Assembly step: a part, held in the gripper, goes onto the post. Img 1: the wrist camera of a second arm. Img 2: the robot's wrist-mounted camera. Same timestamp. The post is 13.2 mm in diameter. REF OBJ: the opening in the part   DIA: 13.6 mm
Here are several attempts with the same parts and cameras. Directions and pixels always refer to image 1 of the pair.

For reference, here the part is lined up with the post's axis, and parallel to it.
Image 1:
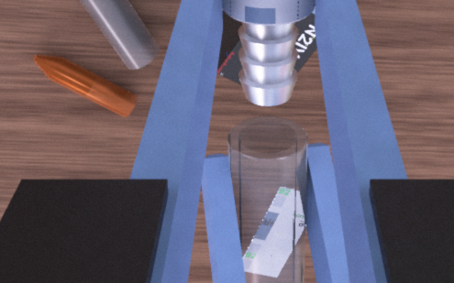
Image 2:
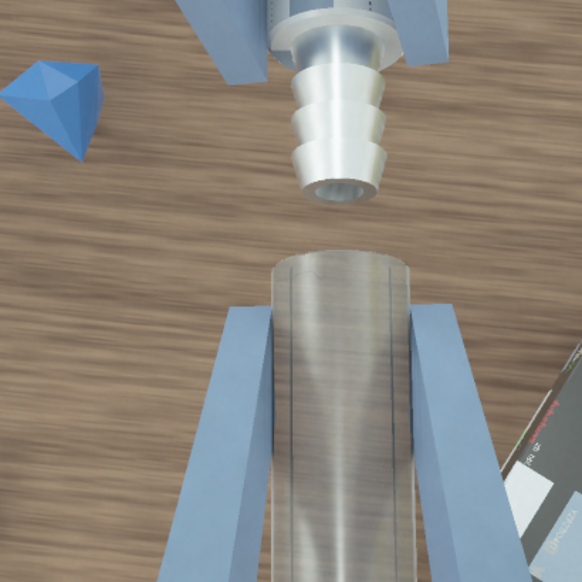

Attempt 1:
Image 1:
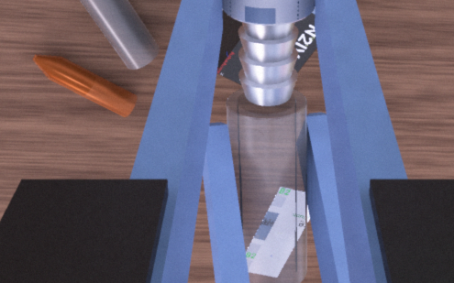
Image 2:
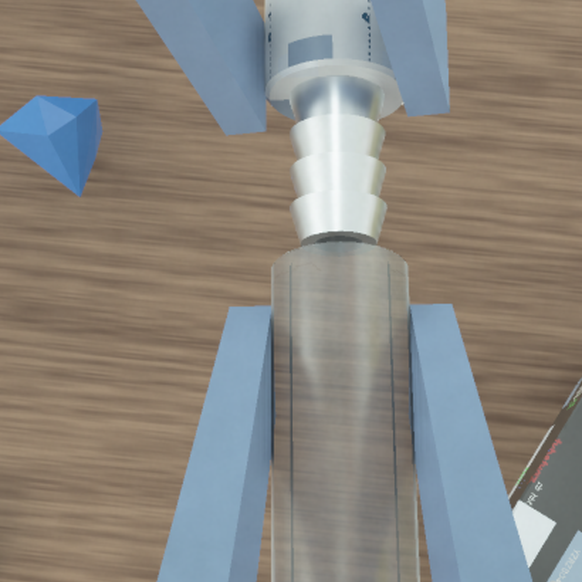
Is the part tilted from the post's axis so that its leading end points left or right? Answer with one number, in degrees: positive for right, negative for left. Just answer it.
-1

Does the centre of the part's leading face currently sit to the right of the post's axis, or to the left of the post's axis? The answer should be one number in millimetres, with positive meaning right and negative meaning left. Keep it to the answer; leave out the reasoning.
0

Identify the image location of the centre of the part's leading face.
(266, 100)

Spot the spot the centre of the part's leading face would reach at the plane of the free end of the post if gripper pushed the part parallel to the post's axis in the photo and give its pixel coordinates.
(266, 89)

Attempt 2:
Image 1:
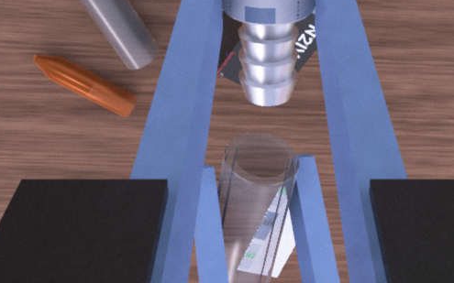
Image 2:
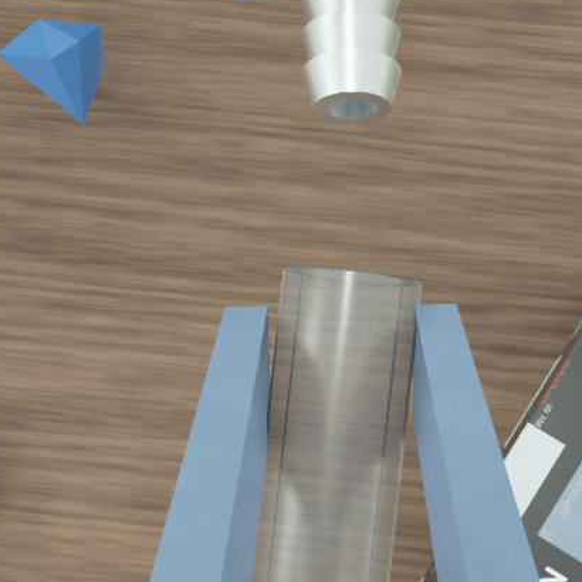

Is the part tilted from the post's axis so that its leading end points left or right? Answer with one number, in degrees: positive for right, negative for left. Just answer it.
+9

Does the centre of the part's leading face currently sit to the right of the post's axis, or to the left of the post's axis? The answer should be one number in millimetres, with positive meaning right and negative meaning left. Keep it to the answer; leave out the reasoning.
-1

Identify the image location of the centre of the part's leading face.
(262, 157)

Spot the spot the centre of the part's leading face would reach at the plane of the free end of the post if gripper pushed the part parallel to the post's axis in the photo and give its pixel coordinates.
(262, 81)

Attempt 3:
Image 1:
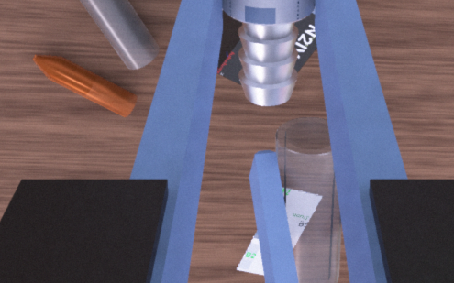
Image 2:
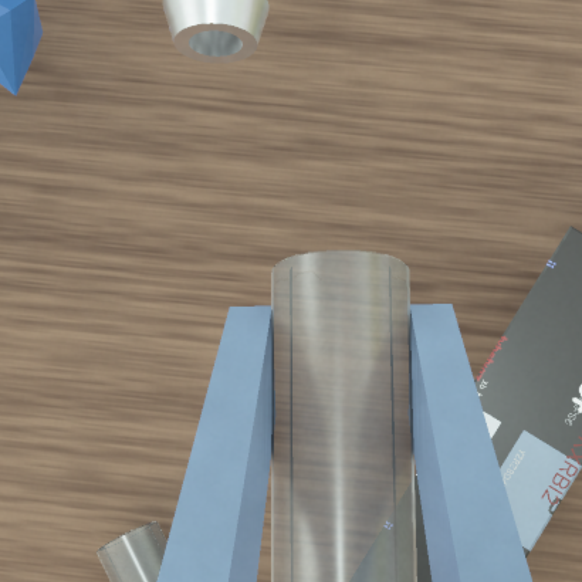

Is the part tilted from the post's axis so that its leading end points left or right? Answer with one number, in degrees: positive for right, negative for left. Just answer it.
0

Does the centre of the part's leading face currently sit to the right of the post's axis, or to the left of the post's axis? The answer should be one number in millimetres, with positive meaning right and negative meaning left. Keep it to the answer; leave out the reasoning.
+11

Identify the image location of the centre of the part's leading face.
(310, 134)

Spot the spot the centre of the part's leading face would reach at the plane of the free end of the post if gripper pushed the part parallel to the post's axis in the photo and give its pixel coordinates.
(313, 53)

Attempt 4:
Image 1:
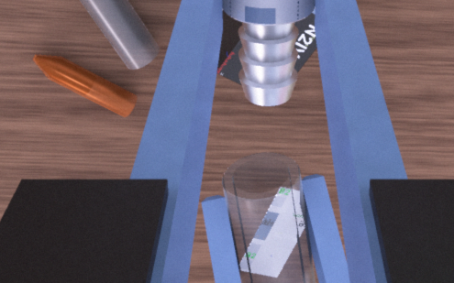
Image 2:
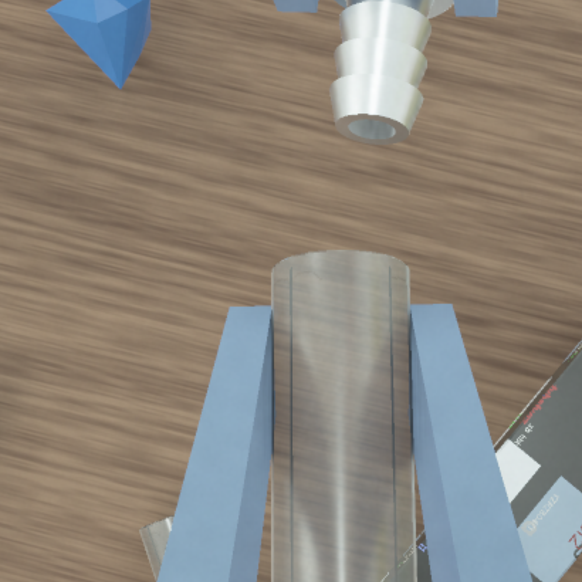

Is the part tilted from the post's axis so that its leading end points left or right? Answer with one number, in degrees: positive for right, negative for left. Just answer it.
-8

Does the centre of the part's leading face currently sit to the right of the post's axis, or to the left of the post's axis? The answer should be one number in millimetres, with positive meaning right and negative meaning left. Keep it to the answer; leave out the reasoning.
-2

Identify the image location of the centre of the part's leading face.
(260, 174)

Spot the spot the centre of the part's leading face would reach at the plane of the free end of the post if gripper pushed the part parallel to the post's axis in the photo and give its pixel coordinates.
(260, 97)
